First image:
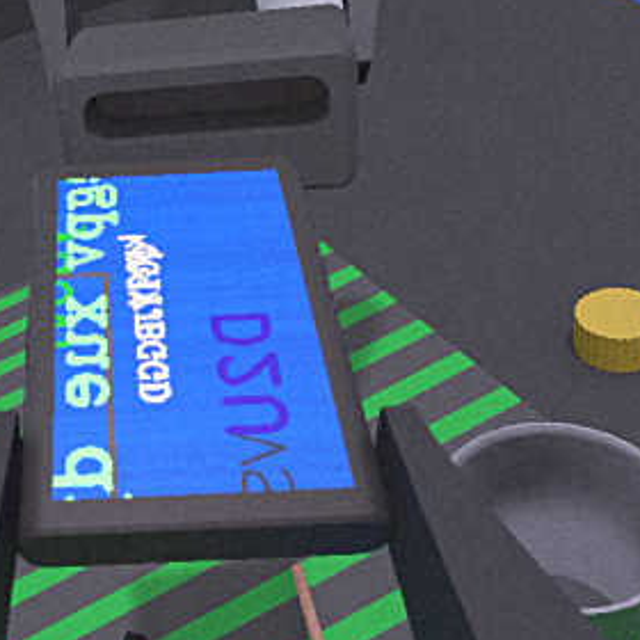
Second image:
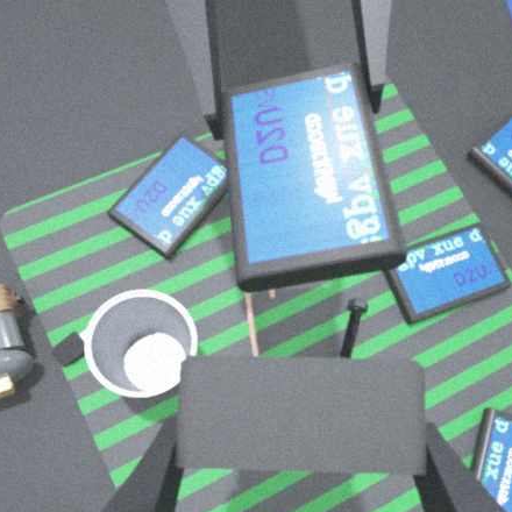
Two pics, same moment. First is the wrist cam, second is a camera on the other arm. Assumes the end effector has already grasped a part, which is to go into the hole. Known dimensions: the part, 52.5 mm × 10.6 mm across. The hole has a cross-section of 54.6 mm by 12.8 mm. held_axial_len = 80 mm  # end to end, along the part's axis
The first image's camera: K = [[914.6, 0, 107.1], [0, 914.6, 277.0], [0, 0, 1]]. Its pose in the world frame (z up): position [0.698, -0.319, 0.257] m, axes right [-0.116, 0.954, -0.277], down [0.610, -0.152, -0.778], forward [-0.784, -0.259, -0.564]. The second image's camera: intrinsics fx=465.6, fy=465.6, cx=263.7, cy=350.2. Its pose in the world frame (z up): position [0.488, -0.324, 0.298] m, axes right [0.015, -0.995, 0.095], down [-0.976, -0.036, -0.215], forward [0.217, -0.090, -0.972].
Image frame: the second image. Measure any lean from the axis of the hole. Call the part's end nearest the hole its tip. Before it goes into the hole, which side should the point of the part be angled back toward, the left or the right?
It should be angled back toward the left.
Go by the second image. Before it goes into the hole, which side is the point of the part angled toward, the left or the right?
It's angled toward the right.
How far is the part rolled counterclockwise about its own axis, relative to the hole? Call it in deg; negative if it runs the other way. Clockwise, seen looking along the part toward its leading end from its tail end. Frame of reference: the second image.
-7
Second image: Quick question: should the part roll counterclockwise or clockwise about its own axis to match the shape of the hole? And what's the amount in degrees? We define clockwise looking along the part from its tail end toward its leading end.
counterclockwise, 7°
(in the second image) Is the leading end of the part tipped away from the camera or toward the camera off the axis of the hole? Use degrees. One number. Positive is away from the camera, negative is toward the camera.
-14
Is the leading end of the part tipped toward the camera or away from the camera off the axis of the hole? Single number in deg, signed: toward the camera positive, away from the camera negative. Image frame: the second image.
14
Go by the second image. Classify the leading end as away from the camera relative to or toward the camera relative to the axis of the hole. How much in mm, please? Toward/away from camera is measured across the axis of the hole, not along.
away, 3.4 mm
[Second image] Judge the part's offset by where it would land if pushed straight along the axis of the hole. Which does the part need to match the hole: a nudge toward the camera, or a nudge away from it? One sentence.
It needs a nudge toward the camera.
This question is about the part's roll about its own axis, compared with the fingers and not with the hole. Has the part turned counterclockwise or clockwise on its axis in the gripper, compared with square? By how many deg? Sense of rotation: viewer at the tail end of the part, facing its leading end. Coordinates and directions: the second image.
0°
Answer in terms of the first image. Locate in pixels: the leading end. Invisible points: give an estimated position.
[165, 180]
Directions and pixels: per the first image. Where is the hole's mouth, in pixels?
[204, 111]
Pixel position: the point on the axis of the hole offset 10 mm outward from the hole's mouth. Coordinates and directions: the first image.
[201, 129]
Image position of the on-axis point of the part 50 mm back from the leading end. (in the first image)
[187, 377]
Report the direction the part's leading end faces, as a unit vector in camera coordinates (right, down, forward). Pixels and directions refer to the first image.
[-0.03, -0.71, 0.70]
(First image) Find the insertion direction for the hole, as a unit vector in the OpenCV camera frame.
[0.14, -0.53, 0.84]
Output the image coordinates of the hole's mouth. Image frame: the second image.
[298, 361]
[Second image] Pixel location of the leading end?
[320, 273]
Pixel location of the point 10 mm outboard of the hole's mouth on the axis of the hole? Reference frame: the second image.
[298, 327]
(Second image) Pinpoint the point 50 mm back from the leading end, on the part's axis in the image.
[300, 148]
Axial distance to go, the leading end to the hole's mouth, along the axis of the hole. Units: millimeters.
27.2 mm
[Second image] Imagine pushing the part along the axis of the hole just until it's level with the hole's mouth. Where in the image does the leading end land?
[320, 362]
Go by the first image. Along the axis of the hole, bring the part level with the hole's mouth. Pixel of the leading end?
[176, 126]
